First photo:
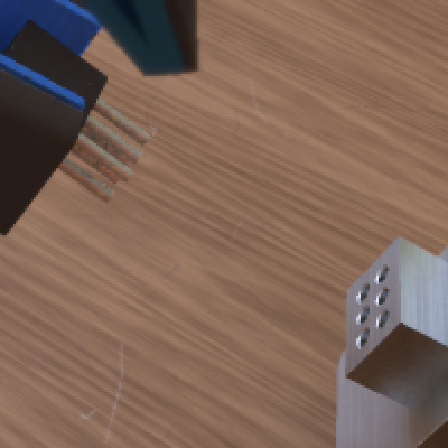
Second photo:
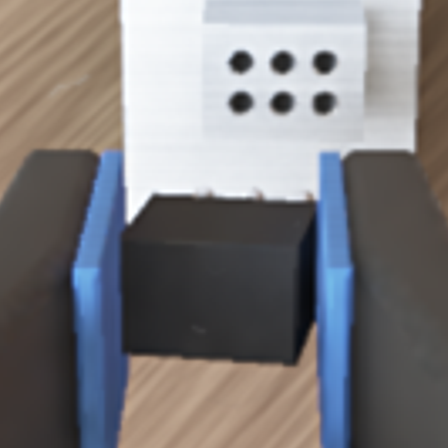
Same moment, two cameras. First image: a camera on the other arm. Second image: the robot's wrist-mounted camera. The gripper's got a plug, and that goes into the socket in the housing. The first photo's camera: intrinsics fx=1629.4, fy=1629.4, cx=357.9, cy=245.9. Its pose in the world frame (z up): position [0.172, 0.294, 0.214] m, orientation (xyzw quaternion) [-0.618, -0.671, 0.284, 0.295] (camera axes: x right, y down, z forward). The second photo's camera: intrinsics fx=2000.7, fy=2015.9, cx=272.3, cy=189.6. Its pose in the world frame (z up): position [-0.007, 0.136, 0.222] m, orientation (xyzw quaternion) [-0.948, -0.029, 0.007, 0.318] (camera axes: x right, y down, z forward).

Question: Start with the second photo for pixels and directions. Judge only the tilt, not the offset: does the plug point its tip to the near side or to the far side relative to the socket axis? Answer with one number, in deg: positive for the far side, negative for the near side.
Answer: 3

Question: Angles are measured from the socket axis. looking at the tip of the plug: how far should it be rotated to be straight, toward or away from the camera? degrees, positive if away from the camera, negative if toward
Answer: -3°

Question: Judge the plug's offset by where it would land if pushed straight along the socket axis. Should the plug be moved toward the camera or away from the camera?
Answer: toward the camera

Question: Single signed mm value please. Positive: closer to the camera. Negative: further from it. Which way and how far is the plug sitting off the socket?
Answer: -1

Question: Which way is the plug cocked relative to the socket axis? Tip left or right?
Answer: Right

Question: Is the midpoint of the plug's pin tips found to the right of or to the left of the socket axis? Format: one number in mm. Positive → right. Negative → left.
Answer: -3
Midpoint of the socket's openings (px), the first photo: (372, 305)
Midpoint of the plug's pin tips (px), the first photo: (128, 168)
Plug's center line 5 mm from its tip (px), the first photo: (101, 148)
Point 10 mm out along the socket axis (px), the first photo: (320, 278)
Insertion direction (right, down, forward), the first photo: [0.81, 0.44, 0.38]
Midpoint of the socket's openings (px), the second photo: (282, 83)
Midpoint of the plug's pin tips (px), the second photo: (254, 221)
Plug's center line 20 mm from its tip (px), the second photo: (216, 286)
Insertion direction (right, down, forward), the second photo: [0.00, -0.34, 0.94]
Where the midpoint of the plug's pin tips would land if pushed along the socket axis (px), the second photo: (257, 89)
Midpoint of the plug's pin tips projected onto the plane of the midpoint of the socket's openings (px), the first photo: (369, 295)

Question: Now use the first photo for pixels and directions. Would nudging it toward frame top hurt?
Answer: Yes

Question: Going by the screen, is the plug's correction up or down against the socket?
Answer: The correction is down on the screen.

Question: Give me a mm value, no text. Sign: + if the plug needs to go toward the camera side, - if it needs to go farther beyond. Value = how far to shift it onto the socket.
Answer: 3
